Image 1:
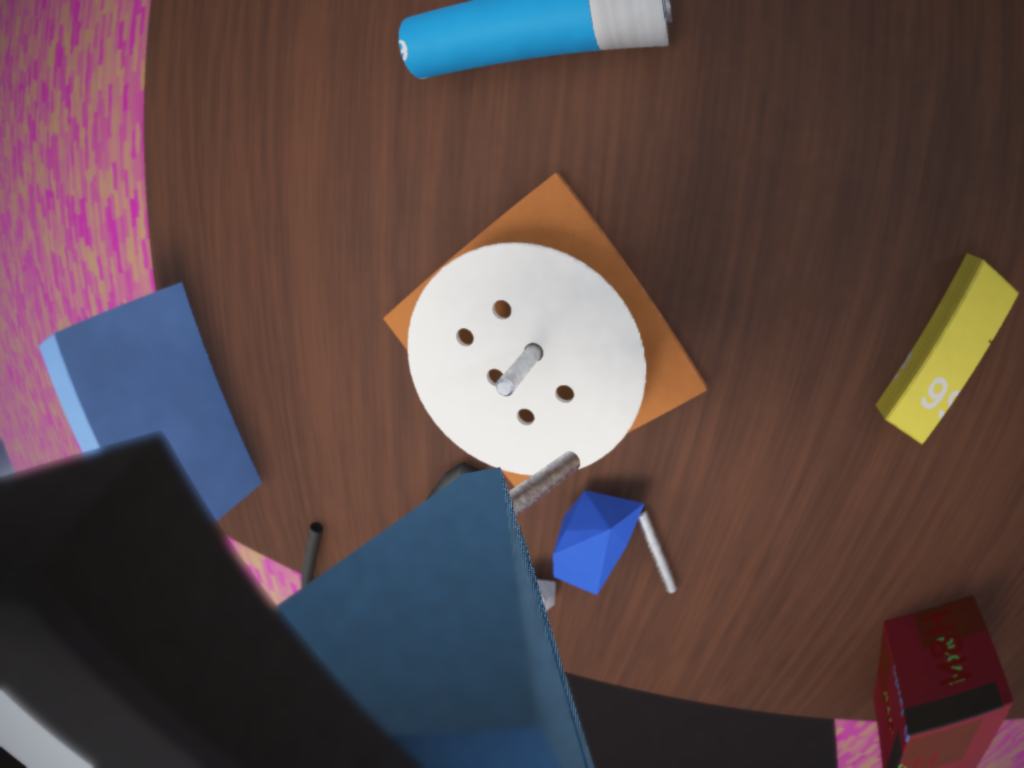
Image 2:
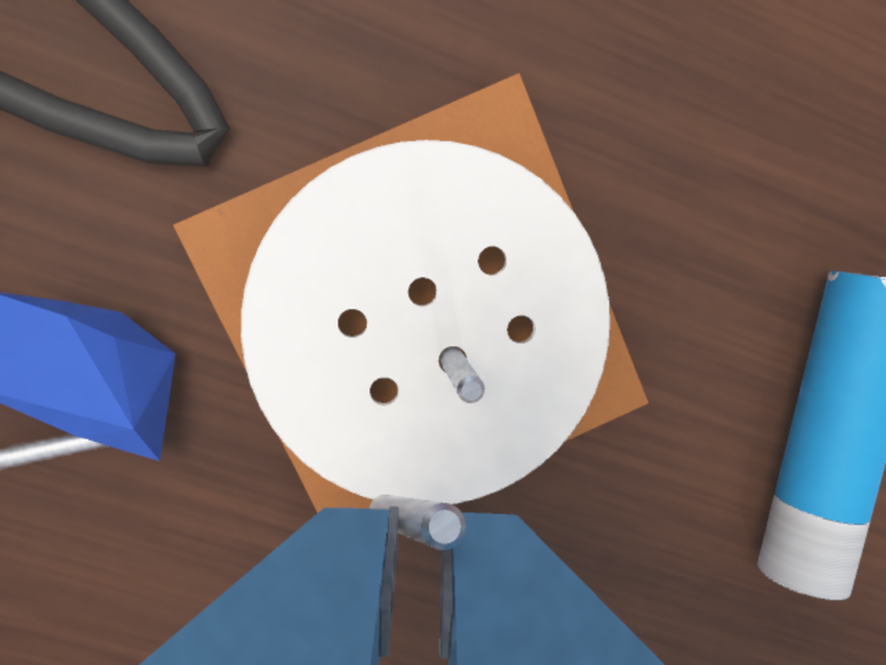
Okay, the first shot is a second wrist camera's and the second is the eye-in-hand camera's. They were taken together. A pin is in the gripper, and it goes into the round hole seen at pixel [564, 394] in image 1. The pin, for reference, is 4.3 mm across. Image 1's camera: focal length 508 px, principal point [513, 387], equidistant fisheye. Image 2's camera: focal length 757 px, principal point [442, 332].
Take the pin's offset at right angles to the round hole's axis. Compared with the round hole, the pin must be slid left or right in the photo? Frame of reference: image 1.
Left
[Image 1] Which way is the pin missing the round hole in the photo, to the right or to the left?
It's missing it to the right.
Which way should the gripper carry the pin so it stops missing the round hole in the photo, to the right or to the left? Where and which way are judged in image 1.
It should carry it to the left.
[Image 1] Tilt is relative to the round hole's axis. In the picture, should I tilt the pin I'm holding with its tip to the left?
Yes
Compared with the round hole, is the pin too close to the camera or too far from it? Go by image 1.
Too close
